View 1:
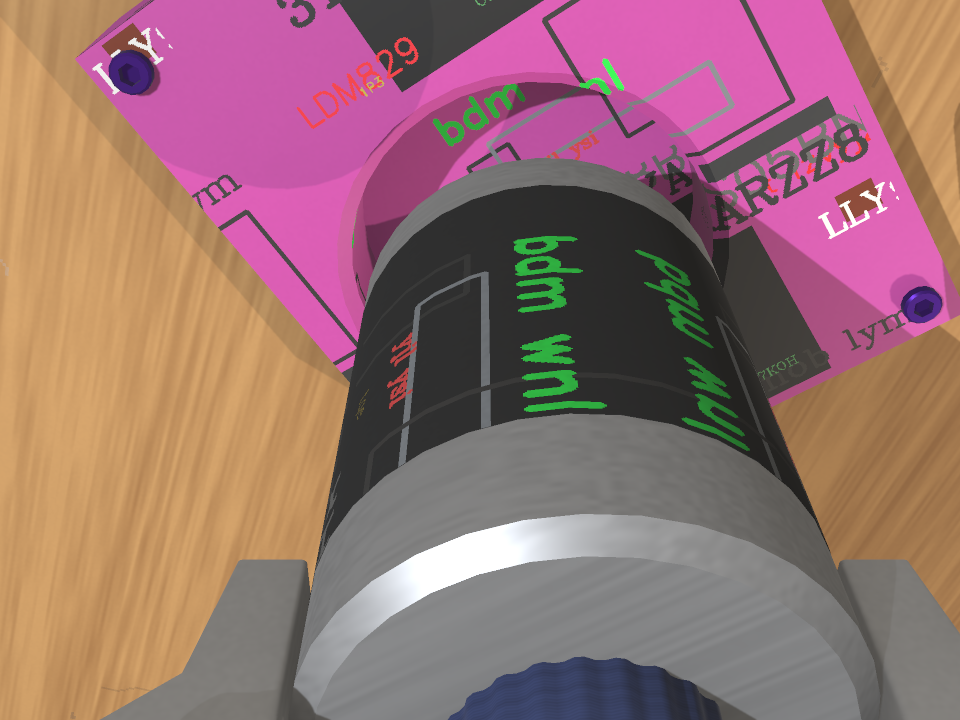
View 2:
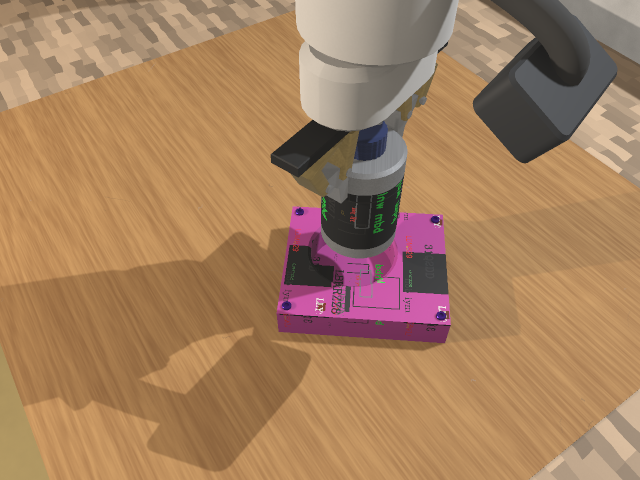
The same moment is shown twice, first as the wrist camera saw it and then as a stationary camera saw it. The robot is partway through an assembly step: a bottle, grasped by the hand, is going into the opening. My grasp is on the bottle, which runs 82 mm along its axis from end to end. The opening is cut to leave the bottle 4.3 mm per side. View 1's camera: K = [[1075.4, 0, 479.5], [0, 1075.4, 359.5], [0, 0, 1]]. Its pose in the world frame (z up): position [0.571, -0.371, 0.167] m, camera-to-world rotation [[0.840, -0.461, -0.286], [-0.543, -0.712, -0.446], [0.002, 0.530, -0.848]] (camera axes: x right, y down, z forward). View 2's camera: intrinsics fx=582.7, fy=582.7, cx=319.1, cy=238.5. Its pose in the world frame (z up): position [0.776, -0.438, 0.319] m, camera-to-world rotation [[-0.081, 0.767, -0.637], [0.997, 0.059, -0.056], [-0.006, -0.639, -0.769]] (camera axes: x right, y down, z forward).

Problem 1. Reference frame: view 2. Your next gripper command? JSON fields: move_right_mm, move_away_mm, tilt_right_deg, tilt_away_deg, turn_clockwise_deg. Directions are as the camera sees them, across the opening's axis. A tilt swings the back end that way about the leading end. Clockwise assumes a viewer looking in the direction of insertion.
{"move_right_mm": -2.6, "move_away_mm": 1.7, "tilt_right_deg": 0, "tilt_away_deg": 0, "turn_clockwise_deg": 0}
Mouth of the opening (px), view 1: (532, 265)
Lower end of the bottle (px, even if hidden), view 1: (541, 317)
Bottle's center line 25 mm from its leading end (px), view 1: (551, 427)
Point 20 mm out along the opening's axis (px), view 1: (539, 332)
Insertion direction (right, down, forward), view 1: [0.00, -0.53, 0.85]
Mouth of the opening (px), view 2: (352, 250)
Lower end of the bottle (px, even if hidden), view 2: (357, 231)
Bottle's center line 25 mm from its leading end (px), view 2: (359, 203)
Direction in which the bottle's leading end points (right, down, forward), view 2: [0.00, 0.64, 0.77]
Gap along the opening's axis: 21.3 mm
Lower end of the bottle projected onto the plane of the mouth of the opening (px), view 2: (356, 252)
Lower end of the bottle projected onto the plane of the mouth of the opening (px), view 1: (533, 246)
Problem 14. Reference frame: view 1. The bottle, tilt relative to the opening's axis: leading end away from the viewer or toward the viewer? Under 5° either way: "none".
none
